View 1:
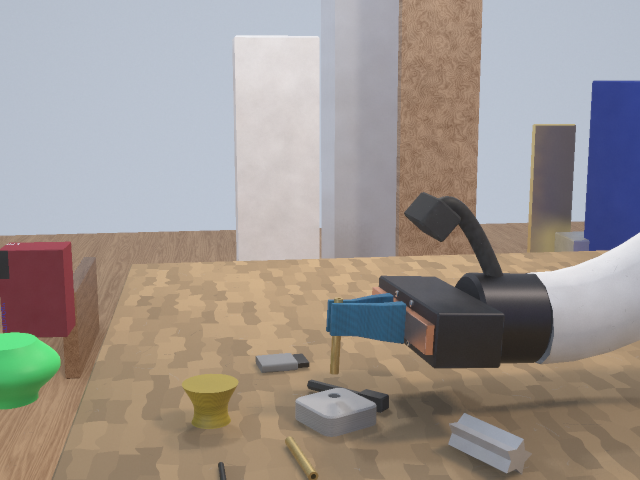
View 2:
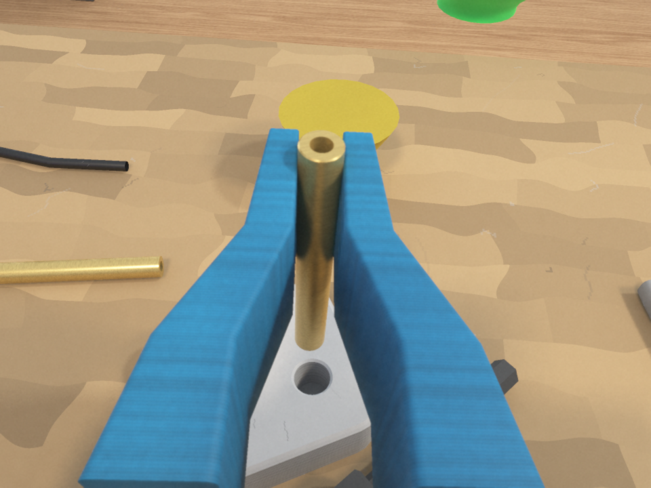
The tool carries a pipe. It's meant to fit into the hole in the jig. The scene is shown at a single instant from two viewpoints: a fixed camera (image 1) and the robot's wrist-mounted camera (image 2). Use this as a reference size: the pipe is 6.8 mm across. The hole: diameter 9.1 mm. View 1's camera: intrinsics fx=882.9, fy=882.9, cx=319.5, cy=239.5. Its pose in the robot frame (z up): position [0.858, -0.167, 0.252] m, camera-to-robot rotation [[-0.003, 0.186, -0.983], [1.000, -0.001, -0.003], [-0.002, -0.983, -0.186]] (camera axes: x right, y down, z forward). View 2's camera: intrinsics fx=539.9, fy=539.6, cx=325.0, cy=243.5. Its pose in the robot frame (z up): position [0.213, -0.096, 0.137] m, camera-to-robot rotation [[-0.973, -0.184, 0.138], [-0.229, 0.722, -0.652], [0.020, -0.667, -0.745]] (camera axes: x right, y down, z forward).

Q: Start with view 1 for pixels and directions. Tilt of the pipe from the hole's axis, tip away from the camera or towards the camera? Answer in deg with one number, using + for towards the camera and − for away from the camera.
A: 3
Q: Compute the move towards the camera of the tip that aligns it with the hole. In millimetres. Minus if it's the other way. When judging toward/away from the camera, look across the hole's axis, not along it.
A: -1
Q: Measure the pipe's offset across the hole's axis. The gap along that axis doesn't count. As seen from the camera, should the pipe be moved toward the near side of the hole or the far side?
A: far
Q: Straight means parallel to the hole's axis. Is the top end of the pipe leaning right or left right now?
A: Right
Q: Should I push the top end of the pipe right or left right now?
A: Left
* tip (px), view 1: [334, 373]
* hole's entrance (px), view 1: [334, 395]
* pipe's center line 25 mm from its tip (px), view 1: [336, 340]
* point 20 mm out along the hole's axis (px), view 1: [334, 369]
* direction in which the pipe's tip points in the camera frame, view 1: [-0.06, 0.99, 0.14]
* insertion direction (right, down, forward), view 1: [0.00, 0.98, 0.19]
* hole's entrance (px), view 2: [312, 376]
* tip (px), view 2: [309, 337]
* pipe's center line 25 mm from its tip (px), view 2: [313, 273]
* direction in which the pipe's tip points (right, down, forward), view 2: [-0.05, 0.61, 0.79]
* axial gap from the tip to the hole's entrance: 18 mm
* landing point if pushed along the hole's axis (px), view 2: [309, 375]
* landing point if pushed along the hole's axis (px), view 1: [334, 395]
